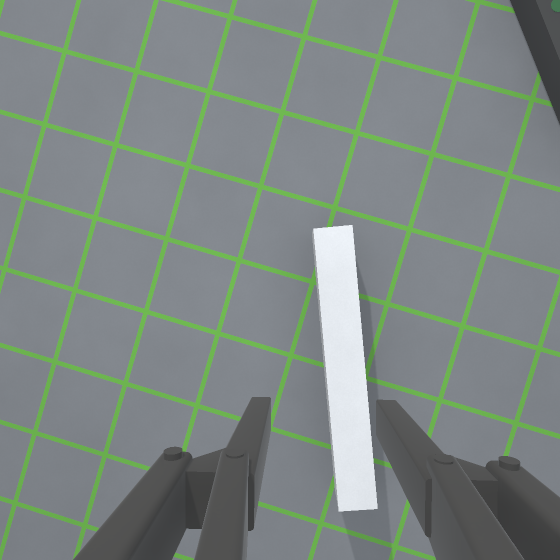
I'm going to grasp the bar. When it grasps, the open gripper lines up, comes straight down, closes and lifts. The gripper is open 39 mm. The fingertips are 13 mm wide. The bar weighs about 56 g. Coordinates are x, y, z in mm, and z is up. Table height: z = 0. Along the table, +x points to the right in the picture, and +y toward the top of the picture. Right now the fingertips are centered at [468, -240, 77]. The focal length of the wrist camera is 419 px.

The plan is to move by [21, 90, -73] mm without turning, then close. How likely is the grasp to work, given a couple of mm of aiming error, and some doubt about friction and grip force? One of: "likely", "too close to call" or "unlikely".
unlikely

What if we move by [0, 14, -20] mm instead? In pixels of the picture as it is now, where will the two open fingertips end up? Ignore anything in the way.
[274, 366] and [366, 368]

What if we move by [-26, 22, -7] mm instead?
[205, 353] and [305, 355]

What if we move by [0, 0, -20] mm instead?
[273, 399] and [366, 401]

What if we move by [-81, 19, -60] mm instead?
[125, 338] and [198, 339]
